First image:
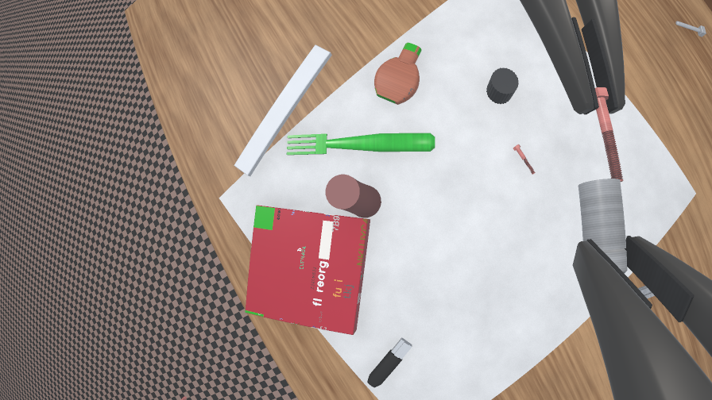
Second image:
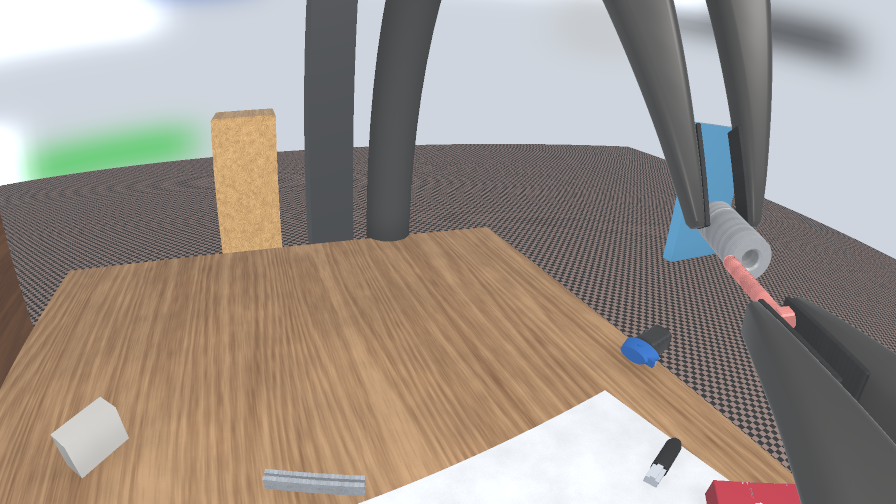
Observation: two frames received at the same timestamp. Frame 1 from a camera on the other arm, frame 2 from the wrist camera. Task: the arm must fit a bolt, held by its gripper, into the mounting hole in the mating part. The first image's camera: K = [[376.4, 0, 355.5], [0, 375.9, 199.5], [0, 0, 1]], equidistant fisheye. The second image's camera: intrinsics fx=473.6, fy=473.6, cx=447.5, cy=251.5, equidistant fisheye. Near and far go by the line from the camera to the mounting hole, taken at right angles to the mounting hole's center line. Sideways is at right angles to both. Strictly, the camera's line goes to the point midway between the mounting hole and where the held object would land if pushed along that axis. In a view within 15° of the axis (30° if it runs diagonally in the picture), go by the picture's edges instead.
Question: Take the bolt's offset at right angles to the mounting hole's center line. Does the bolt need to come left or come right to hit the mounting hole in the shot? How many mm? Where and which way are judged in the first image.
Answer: Left, 5.8 mm
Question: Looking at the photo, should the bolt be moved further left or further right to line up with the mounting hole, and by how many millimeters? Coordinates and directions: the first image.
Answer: Further left, 5.8 mm
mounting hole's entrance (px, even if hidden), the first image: [599, 183]
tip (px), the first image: [617, 182]
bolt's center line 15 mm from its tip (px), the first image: [607, 133]
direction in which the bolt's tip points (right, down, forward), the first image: [0.08, 0.98, -0.16]
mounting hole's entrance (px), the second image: [751, 260]
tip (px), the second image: [728, 261]
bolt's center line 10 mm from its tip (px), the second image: [746, 280]
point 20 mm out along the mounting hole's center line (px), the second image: [785, 301]
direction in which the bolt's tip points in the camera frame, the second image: [0.04, -0.46, 0.88]
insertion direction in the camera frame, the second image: [0.10, -0.46, 0.88]
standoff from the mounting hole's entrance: 0.3 mm
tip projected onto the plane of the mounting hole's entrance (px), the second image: [728, 260]
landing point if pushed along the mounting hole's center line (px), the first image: [617, 182]
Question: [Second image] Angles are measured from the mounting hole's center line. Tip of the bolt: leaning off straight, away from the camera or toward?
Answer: Toward
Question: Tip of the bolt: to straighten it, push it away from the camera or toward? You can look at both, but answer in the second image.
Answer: Away
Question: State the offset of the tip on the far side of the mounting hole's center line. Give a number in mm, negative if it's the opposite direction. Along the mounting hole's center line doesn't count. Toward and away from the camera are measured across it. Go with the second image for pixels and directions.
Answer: -5.3
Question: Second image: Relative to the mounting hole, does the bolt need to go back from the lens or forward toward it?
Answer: Back from the lens, 5.3 mm.
